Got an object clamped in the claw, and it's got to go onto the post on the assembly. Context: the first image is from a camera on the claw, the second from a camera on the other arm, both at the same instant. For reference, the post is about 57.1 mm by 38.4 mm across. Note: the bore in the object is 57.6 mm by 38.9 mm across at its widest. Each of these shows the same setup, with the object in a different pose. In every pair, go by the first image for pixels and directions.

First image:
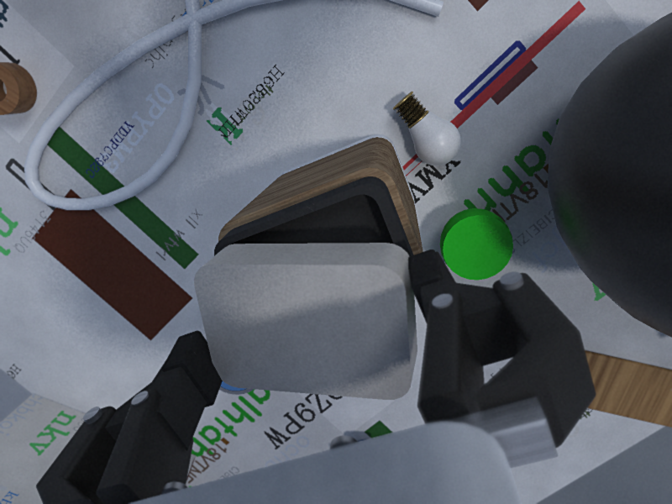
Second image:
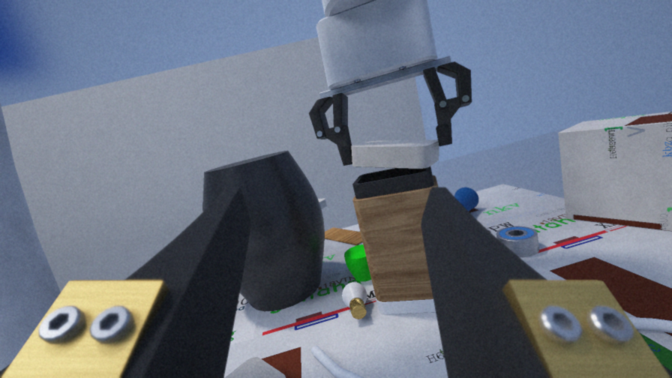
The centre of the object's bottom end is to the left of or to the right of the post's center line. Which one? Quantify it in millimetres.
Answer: 4 mm right
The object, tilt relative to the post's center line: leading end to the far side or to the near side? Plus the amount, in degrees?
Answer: 6.7° to the near side
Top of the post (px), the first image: [315, 268]
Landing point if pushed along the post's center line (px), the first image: [318, 298]

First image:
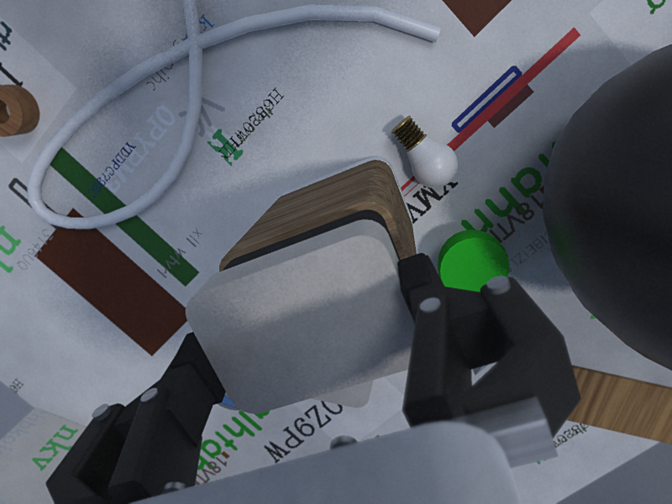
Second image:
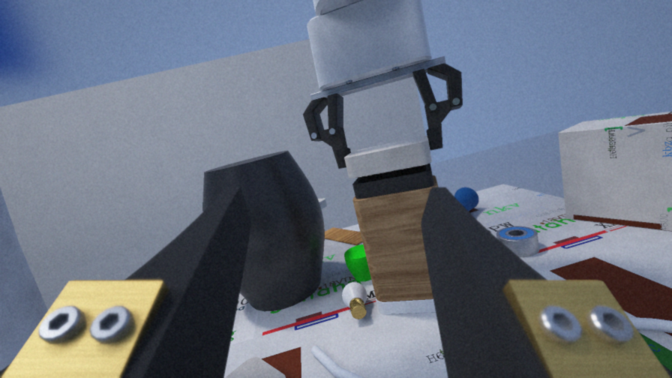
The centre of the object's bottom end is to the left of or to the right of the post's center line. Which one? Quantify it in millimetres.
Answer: 0 mm
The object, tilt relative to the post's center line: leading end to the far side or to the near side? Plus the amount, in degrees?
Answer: 0.0°
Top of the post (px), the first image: [314, 300]
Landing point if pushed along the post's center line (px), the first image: [314, 300]
